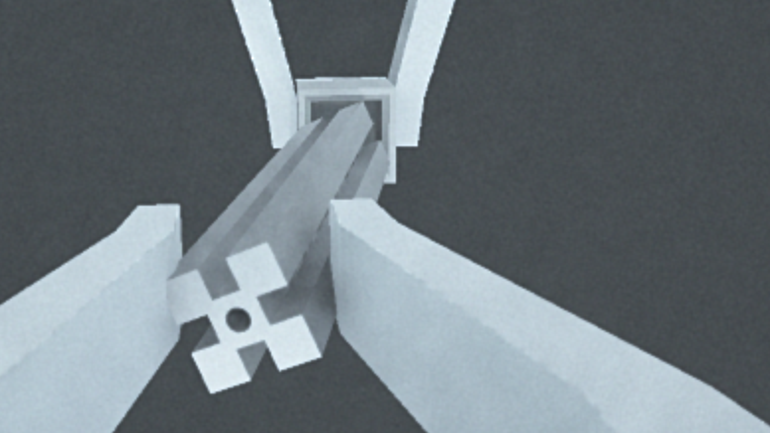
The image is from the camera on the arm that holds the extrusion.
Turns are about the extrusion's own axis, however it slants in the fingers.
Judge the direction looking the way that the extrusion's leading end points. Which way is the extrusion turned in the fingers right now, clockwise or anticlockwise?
Anticlockwise
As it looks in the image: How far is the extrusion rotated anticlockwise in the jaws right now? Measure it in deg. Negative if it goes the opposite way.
+24
